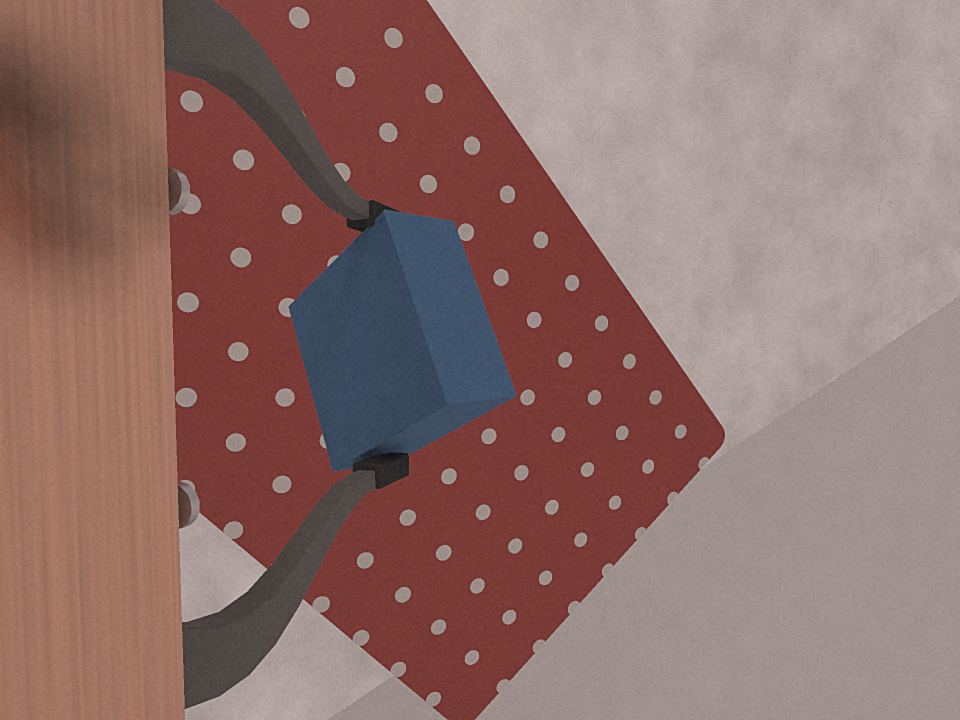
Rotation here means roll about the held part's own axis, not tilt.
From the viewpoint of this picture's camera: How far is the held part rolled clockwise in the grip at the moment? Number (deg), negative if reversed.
-24
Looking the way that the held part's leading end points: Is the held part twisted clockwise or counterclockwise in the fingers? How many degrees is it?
24° counterclockwise
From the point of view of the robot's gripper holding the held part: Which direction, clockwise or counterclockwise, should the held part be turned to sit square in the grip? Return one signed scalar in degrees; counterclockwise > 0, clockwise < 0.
-24
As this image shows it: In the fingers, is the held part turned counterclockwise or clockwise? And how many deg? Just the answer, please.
24° counterclockwise
